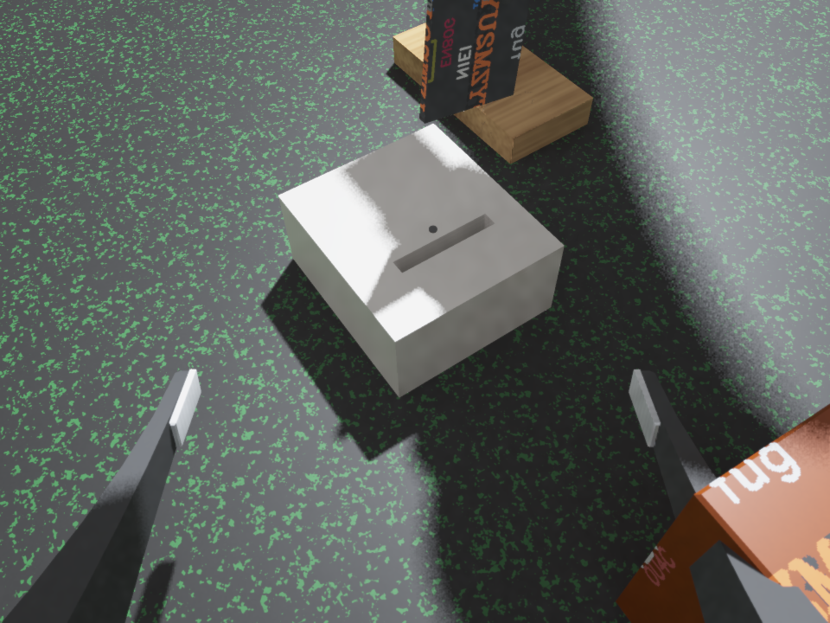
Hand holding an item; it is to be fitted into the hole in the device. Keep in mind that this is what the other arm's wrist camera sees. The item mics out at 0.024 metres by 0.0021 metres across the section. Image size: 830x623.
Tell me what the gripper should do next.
Tilt the item's back end 4° left and 7° to the near side, pivoting on its lower end. Move the item 0.40 cm left and 1.99 cm to the near side. Then push it straight in.
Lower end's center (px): (467, 107)
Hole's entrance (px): (444, 242)
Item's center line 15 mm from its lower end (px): (475, 41)
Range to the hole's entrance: 16.7 cm
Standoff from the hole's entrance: 2.19 cm
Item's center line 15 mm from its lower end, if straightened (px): (470, 46)
